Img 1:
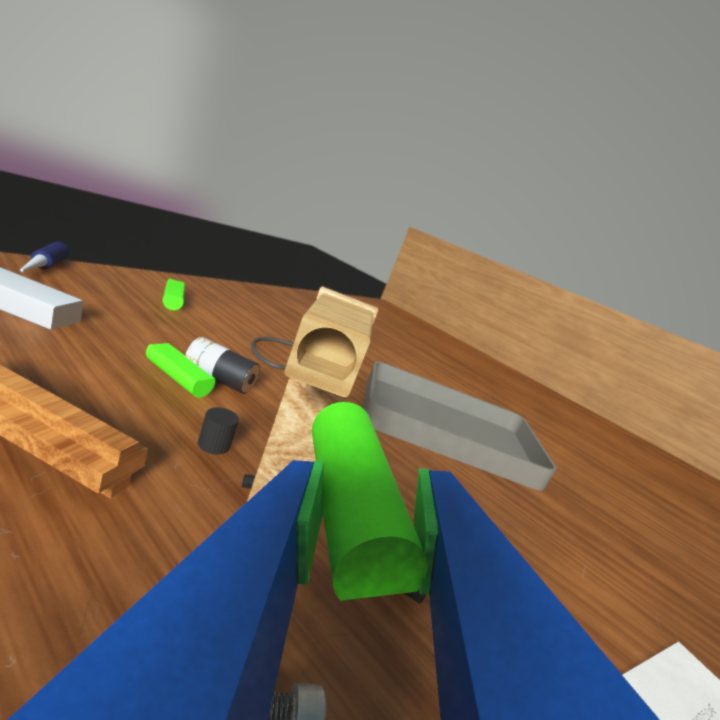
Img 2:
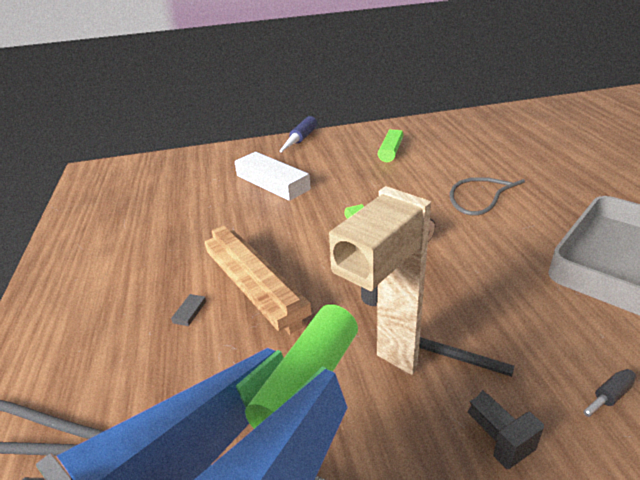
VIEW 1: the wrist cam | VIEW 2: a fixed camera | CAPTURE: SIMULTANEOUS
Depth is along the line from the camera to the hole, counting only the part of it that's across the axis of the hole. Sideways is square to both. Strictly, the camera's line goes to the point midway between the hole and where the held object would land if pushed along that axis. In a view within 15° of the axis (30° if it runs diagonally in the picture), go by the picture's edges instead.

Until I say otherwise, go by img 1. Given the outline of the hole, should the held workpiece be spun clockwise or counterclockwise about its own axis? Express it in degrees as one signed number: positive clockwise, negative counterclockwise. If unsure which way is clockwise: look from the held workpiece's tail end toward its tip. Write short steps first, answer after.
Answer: Across its tip, its midline runs from x=311, y=430 to x=371, y=428
Matched to the hole, that would run from x=313, y=422 to x=369, y=435
So it's rolled about 18° counterclockwise
So: 18

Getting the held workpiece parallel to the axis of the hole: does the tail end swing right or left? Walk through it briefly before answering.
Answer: Tip at x=341, y=429
50 mm back along its center line: x=375, y=553
If it were straight, that would be at x=317, y=547
The difference has a component of 58.1 px right
At about 4.99 px/mm, that's 58.1 / 4.99 = 11.6 mm
Its tail end leans asin(11.6 / 50) = 13° that way, so its tip points left
So: Left

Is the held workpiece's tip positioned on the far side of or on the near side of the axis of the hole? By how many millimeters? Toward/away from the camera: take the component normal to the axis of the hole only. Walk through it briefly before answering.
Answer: Img 1: tip at x=341, y=429, hole at x=326, y=356
Img 2: tip at x=338, y=322, hole at x=350, y=261
Let g be the gap along the axis, d the offset away from img 1's camera, and s the offset to the right in img 1
s ≈ 11.6 mm
In img 1 it looks 18.6 mm out along the axis: 0.34 g + 0.94 d - 0.11 s = 18.6
In img 2 it looks 20.6 mm out along the axis: 0.79 g + 0.45 d - 0.42 s = 20.6
Solving: g = 25.4 mm, d = 11.9 mm
So: Far side, 11.9 mm
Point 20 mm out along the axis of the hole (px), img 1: x=318, y=376
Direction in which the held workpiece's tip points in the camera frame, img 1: [-0.18, -0.36, 0.92]
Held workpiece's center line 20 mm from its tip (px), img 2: x=316, y=354
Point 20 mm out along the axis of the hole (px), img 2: x=322, y=284
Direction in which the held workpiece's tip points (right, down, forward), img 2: [0.46, -0.50, 0.73]
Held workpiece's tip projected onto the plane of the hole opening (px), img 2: x=373, y=290
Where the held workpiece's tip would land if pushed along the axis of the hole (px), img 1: x=348, y=396

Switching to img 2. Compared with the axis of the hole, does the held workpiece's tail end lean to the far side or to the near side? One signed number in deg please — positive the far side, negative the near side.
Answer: -10
